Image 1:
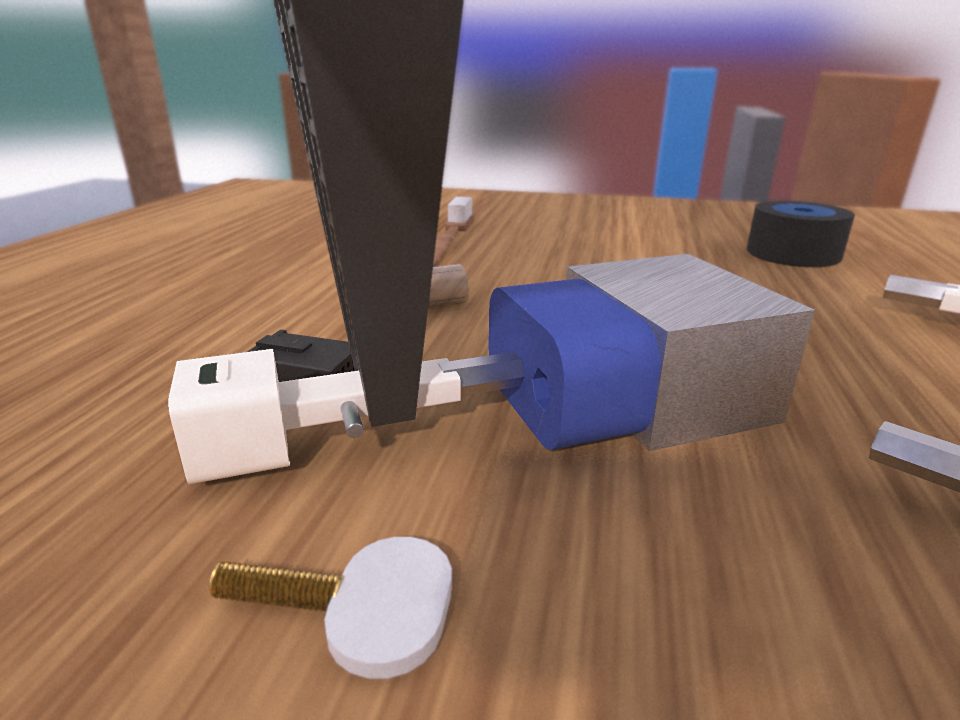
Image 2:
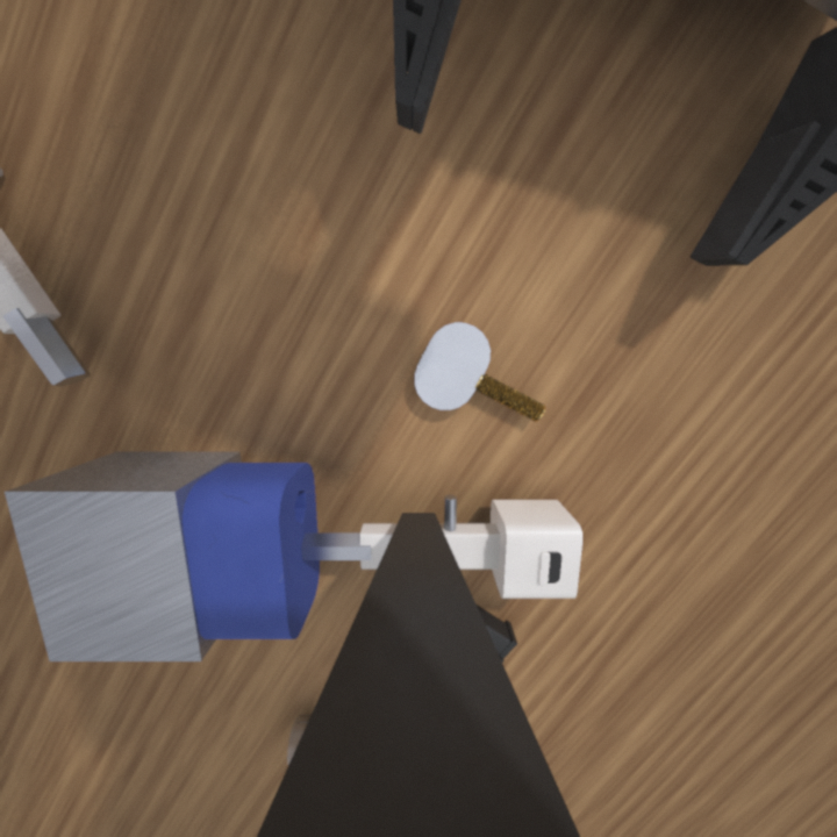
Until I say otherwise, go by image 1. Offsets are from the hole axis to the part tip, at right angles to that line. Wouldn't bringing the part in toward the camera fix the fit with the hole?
Yes

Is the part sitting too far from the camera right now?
Yes

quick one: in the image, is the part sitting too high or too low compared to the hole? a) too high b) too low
a

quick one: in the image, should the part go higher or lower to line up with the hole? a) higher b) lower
b
